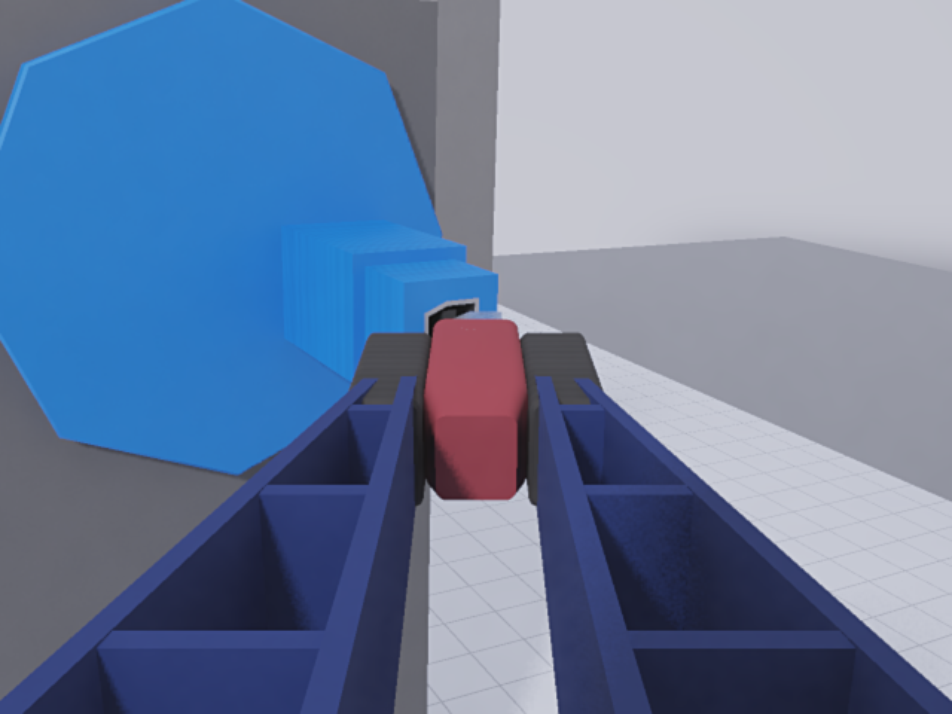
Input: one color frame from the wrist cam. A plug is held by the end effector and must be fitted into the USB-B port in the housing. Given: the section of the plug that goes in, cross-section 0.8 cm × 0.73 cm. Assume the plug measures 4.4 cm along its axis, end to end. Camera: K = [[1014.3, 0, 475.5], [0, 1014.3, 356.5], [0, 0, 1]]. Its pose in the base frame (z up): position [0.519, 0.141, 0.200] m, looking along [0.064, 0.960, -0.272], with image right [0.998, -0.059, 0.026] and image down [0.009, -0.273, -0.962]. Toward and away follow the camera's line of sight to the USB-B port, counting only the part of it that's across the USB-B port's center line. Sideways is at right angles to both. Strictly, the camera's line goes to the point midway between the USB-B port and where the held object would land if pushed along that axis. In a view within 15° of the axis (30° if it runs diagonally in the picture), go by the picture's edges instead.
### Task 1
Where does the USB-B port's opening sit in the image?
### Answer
[451, 333]

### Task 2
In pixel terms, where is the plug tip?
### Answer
[475, 337]

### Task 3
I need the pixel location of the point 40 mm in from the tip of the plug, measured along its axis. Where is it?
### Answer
[475, 445]

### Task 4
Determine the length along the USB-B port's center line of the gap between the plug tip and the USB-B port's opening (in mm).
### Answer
3 mm

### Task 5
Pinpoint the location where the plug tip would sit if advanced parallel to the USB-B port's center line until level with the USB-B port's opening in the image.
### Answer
[464, 332]

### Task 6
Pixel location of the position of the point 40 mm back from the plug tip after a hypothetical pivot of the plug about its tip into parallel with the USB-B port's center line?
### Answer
[658, 421]

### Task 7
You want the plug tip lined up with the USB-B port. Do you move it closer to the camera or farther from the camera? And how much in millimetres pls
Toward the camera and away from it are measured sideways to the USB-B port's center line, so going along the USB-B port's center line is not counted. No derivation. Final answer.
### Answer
closer, 2 mm

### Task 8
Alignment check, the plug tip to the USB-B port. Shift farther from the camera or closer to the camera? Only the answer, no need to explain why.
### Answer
closer

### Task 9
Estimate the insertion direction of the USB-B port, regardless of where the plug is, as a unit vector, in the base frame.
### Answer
[-0.45, 0.89, 0.00]

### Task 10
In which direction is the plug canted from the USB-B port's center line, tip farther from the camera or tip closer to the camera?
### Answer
farther

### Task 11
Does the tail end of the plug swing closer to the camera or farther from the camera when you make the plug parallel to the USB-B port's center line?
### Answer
farther

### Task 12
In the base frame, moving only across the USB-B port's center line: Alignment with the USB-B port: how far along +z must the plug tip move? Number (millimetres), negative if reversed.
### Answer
0

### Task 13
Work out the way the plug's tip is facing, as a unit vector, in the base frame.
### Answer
[0.06, 1.00, 0.03]

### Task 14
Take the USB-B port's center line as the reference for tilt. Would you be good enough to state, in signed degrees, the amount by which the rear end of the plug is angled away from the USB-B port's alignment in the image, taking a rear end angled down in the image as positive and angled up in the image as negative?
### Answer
+15.1°

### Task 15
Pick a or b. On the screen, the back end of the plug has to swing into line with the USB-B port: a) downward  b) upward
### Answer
b

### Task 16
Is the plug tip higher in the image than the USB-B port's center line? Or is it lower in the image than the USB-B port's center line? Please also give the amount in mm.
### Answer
higher, 1 mm

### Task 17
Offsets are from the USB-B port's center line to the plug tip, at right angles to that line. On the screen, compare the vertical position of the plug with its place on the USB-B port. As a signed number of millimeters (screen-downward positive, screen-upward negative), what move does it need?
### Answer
+1 mm
